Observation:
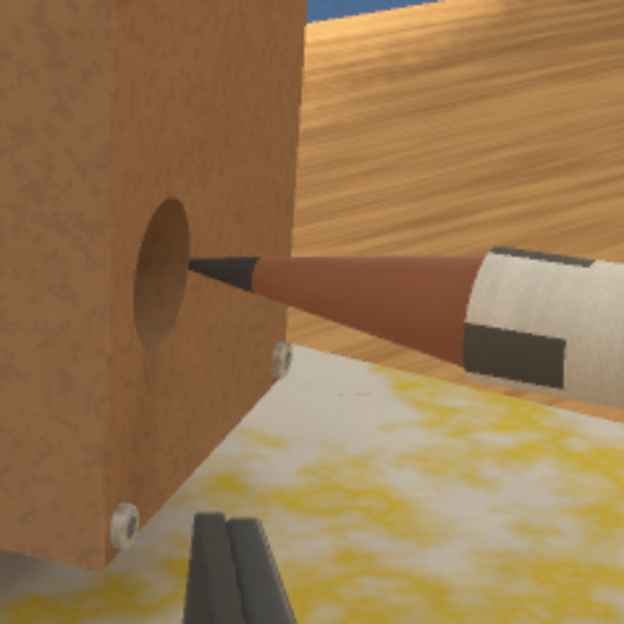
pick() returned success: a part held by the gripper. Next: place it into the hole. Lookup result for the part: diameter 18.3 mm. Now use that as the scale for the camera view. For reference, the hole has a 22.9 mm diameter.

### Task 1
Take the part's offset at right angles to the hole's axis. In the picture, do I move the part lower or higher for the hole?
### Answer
Move it lower in the picture.

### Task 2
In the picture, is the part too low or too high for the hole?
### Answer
It's too high in the picture.

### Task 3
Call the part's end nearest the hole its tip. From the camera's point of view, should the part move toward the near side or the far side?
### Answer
Toward the far side.

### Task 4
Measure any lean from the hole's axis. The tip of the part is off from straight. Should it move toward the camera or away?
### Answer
toward

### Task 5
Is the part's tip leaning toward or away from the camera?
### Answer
It's leaning away from the camera.
